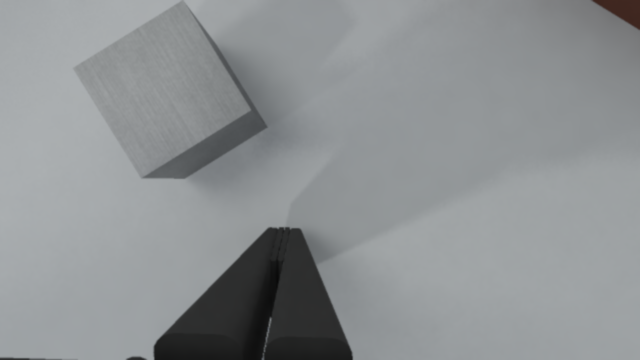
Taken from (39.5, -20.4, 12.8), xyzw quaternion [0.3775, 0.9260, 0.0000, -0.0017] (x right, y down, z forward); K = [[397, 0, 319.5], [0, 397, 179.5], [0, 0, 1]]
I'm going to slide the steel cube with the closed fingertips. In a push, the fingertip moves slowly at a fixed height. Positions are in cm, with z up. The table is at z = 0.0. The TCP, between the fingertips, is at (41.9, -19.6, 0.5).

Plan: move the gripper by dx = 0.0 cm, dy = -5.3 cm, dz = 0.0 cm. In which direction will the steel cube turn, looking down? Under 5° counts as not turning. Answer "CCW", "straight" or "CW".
CW

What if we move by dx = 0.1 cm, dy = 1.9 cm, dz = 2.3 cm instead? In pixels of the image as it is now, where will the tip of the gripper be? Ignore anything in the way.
(327, 324)

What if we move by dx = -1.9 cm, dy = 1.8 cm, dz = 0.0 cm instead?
(368, 250)
